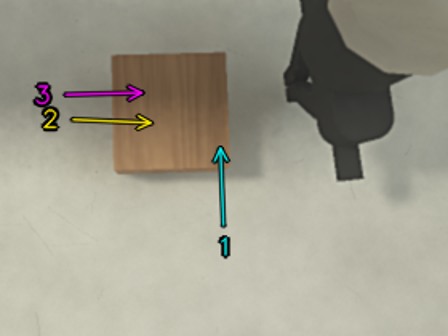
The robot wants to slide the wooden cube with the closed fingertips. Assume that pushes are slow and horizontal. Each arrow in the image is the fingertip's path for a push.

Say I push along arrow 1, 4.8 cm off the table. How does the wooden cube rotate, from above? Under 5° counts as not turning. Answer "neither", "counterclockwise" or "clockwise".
counterclockwise
